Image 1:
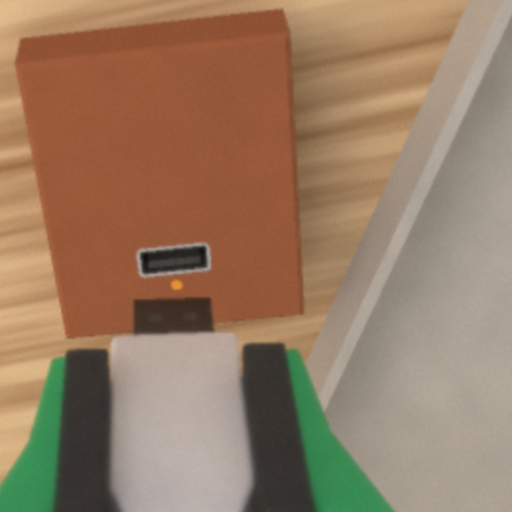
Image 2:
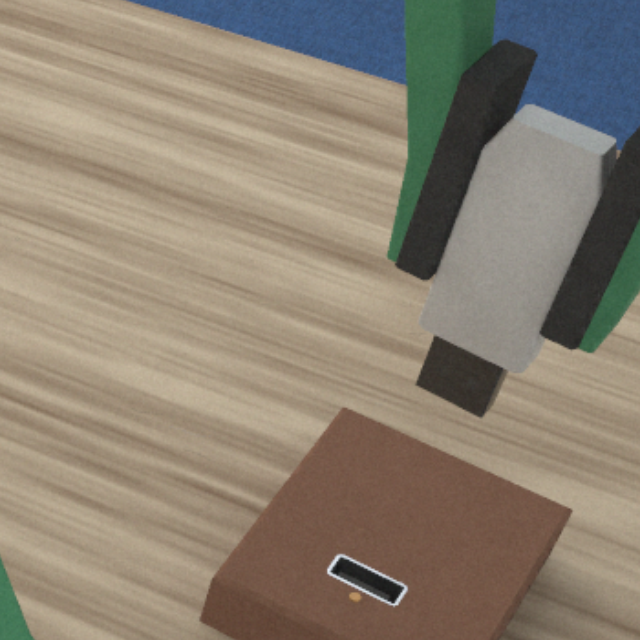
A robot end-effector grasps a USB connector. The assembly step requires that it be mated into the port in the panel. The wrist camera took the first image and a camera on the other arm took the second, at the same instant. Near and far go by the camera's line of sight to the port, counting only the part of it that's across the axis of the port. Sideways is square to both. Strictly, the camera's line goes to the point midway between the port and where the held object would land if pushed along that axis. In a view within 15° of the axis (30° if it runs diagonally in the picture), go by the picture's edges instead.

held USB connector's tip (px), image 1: [172, 309]
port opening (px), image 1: [173, 259]
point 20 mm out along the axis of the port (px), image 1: [177, 317]
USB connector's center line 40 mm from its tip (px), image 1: [180, 475]
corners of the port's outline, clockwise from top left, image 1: [139, 252], [206, 245], [208, 267], [142, 274]
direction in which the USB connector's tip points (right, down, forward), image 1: [-0.03, -0.58, 0.82]
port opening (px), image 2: [366, 579]
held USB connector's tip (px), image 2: [453, 395]
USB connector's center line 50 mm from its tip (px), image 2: [561, 137]
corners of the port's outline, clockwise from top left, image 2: [340, 556], [404, 587], [393, 604], [329, 572]
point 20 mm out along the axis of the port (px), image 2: [398, 503]
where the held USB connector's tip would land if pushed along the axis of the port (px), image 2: [393, 540]
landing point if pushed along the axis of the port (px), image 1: [166, 203]

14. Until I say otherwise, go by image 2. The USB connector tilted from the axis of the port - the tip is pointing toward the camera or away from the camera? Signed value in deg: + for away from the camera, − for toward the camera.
0

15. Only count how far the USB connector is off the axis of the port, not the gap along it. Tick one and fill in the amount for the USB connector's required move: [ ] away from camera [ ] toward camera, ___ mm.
Toward camera, 11.5 mm

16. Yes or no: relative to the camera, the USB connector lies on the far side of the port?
Yes

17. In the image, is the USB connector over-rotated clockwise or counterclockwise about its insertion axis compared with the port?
clockwise

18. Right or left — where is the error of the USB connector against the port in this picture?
Right

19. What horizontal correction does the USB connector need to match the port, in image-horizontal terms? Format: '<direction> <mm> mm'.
left 1.6 mm
